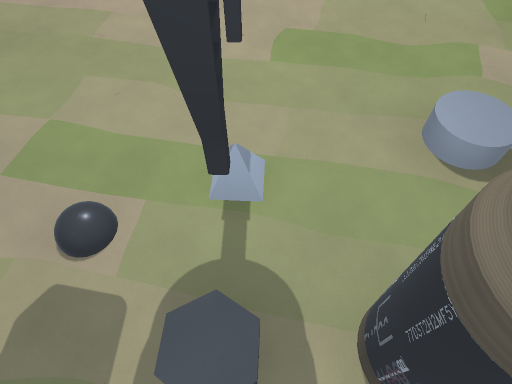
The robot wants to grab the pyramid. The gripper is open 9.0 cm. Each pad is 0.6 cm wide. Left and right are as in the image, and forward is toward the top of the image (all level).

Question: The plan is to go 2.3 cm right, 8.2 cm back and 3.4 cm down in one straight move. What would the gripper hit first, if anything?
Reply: Nothing
